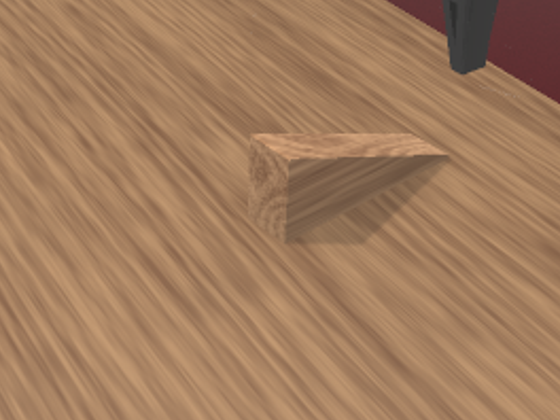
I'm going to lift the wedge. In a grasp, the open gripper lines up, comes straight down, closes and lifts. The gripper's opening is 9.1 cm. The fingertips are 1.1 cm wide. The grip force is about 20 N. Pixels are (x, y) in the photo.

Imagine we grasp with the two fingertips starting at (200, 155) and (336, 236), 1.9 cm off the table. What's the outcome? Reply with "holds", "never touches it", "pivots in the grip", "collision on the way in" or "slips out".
holds
